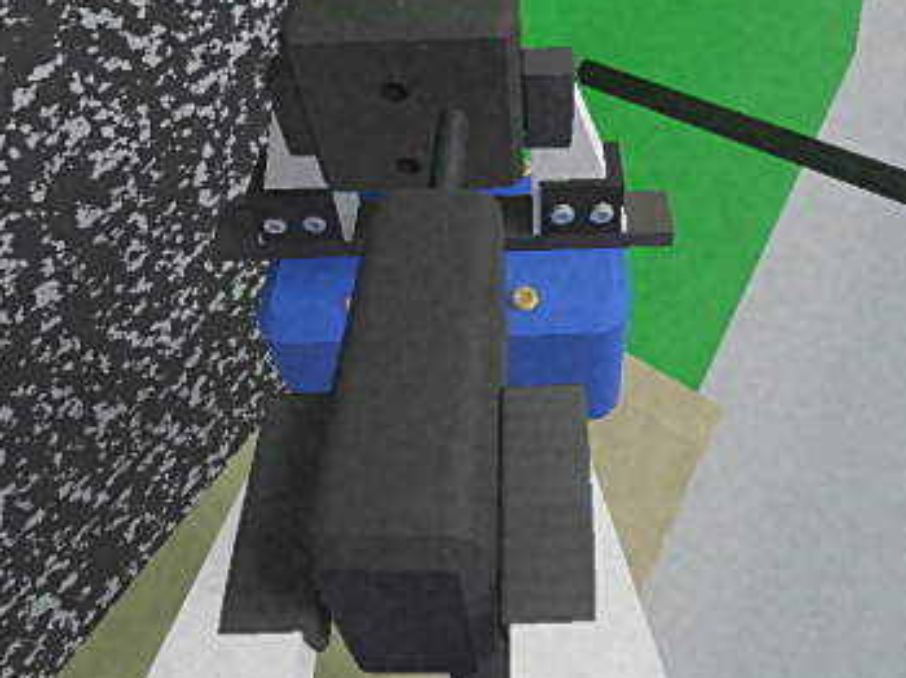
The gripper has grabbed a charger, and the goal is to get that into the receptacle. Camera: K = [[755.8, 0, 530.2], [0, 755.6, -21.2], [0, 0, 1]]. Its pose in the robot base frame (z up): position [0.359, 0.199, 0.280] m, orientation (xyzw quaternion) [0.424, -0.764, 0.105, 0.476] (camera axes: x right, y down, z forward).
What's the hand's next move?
Swing the charger's back end 3 degrees right and 5 degrees away from the camera, pivoting on its tip. Move the charger 9.4 mm left and 5.2 mm away from the camera. Then push it straight in.
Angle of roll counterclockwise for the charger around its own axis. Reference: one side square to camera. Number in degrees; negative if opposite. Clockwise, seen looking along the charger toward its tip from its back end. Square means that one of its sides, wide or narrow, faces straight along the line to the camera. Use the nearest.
9
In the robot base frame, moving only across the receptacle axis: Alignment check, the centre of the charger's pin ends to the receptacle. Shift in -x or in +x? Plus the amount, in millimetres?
-x, 1.8 mm
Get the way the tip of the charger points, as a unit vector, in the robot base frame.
[-0.10, -0.82, -0.56]
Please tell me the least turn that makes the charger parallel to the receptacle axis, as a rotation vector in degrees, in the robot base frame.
[1, -3, 5]
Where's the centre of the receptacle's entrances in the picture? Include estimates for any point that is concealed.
(401, 131)
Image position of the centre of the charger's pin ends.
(458, 162)
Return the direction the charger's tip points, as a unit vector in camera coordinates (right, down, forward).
[0.01, -0.57, 0.82]
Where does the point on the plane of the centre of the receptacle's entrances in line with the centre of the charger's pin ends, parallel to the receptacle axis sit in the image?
(461, 115)
